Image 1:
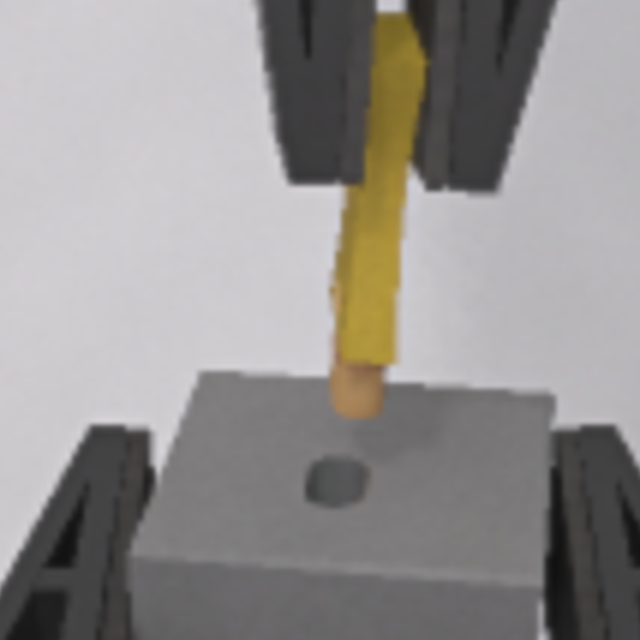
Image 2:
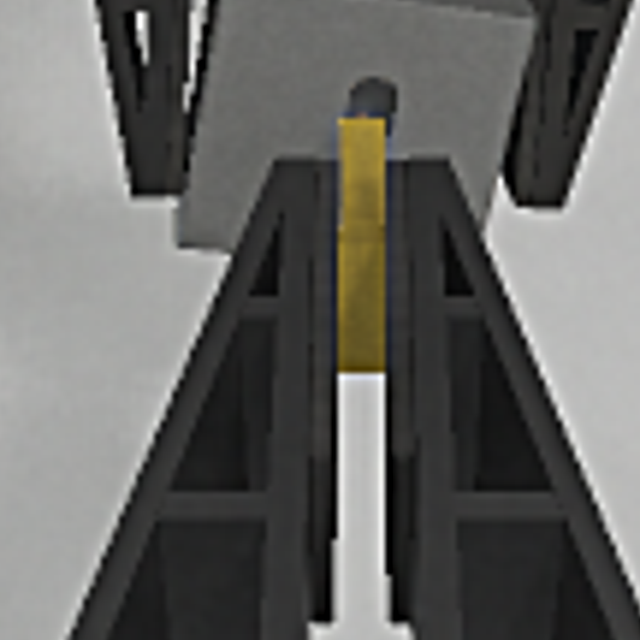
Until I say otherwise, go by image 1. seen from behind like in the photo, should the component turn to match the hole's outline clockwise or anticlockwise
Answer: clockwise
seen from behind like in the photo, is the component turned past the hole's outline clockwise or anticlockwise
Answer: anticlockwise
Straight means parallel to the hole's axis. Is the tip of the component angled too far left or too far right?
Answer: Too far left
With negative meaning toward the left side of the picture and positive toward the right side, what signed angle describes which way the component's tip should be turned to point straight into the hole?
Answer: +4°
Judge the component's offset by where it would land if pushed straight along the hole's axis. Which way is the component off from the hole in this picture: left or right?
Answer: right
